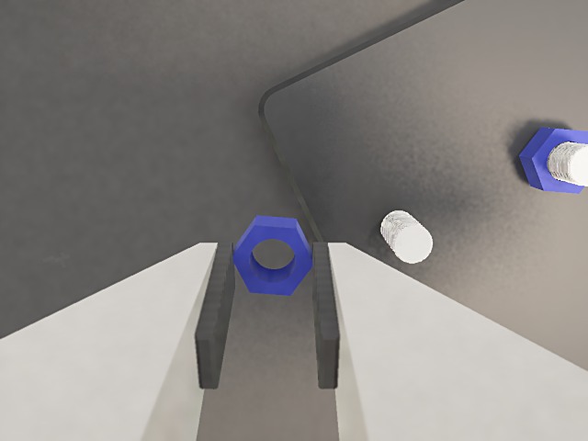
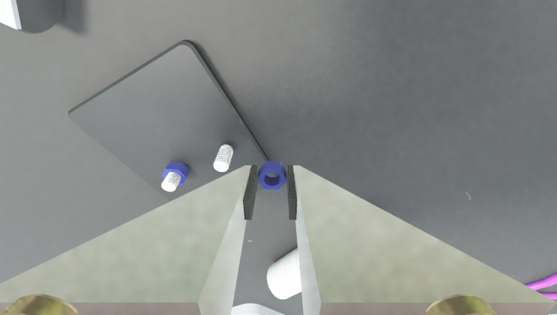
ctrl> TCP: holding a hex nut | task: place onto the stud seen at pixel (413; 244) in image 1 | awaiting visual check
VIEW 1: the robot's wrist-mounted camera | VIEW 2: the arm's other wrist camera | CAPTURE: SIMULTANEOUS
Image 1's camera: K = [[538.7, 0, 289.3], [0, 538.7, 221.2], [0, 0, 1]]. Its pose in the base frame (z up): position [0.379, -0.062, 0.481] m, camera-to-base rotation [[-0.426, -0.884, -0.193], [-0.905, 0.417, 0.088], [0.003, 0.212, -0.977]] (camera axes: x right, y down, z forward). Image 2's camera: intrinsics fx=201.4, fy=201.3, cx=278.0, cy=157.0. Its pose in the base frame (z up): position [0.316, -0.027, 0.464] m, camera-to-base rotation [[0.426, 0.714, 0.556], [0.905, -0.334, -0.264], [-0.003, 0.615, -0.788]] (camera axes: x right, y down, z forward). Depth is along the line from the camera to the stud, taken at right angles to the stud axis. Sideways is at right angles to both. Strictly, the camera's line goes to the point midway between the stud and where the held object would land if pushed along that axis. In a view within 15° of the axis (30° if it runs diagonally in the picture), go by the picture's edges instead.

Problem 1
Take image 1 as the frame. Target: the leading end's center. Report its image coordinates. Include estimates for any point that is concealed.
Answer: (273, 248)

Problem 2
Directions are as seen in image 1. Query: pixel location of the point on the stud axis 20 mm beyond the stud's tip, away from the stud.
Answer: (454, 290)

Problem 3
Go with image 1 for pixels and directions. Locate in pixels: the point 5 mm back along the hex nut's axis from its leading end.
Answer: (272, 260)

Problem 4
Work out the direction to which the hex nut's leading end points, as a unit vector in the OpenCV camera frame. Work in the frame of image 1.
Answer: [0.00, -0.28, 0.96]

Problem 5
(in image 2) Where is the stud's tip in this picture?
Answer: (220, 166)

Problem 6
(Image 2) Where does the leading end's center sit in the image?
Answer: (272, 171)

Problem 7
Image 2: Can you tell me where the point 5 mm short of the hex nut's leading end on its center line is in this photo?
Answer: (272, 179)

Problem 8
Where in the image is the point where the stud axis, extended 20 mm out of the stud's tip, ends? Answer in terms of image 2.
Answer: (206, 207)

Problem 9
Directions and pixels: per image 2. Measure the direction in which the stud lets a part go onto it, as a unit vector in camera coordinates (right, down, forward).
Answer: [0.00, -0.62, 0.79]

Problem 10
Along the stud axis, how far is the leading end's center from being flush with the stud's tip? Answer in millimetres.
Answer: 2.4 mm

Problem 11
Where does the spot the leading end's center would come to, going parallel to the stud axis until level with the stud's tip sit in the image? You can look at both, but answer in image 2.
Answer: (272, 166)

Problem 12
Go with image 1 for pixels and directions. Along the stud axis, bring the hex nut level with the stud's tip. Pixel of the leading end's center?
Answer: (274, 244)

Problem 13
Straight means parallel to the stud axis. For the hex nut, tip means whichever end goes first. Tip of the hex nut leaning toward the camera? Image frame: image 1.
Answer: Yes

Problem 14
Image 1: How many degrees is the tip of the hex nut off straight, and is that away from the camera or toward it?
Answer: 4°, toward the camera

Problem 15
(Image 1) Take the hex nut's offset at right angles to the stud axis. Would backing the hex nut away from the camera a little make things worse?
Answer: No

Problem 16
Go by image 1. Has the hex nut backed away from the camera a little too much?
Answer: No

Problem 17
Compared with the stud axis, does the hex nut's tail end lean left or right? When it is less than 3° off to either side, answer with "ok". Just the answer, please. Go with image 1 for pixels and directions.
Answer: ok

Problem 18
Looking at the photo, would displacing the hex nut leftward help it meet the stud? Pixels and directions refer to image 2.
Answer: Yes

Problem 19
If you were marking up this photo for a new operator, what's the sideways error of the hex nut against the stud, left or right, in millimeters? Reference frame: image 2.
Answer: Right, 19.9 mm
